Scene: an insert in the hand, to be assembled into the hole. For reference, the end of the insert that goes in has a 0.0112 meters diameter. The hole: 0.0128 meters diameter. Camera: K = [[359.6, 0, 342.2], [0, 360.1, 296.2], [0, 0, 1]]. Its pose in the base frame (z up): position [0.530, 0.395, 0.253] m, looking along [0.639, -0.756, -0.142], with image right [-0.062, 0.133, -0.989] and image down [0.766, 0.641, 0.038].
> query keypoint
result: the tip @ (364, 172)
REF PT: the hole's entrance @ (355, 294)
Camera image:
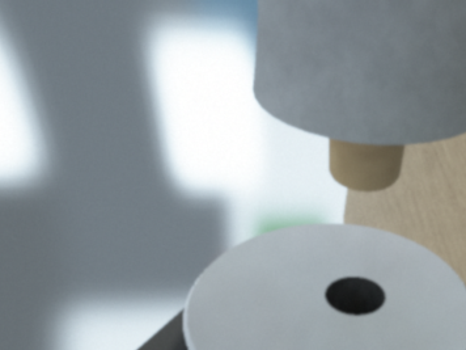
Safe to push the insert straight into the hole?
Not yet. Tilt the insert's back end 9.7° further from the camera, pivoting on its tip. Shift the insert 1.8 mm further from the camera. Then slide it straight in.
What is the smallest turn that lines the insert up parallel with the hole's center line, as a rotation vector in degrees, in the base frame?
[0, -1, 10]
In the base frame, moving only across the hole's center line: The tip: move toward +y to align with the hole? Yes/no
no
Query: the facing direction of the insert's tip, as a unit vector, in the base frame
[0.98, -0.17, -0.04]
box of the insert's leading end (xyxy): [330, 155, 397, 191]
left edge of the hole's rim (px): (324, 292)
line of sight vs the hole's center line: 50.4°
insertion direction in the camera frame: [-0.03, 0.76, 0.64]
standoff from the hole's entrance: 26.5 mm
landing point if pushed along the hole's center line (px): (354, 300)
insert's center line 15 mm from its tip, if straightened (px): (372, 58)
